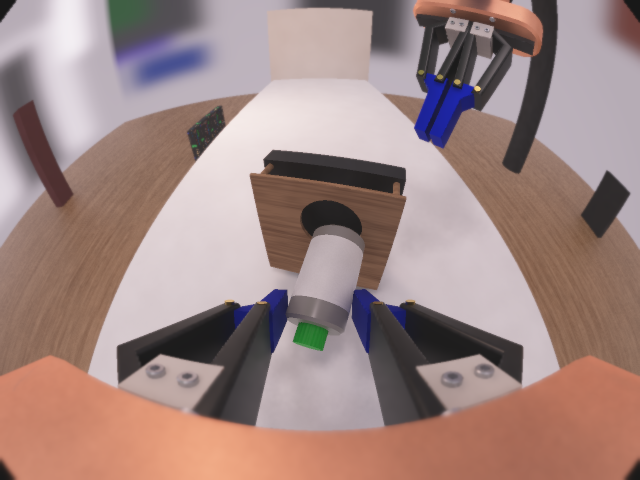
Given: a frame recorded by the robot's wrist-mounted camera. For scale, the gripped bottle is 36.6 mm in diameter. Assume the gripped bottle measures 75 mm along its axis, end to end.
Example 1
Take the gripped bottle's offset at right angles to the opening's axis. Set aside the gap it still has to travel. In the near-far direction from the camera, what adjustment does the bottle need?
Move it nearer the camera.
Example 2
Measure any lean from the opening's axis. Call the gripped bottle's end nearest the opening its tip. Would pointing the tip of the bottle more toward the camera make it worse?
Yes
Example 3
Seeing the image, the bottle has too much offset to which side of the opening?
The right
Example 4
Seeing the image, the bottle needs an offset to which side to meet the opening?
The left
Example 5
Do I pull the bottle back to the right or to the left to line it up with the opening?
left
